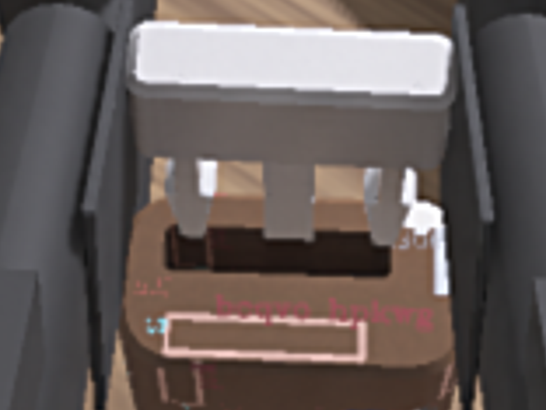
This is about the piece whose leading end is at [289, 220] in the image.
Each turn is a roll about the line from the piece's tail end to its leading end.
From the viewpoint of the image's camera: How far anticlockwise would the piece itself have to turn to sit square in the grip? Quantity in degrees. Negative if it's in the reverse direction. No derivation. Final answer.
2
